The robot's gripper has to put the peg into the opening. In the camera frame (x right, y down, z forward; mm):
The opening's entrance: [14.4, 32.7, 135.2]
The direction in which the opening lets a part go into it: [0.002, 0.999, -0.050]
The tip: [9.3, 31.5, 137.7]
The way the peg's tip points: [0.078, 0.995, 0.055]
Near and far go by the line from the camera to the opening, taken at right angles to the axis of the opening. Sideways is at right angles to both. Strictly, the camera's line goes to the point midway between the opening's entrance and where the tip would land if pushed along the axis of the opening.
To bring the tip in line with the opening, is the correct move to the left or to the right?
Right
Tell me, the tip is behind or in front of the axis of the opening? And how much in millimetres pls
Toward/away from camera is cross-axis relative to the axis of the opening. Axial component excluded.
2.0 mm behind
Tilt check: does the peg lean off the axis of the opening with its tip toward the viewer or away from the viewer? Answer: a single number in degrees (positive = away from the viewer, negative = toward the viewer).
6
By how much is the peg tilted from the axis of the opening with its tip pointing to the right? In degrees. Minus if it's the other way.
4
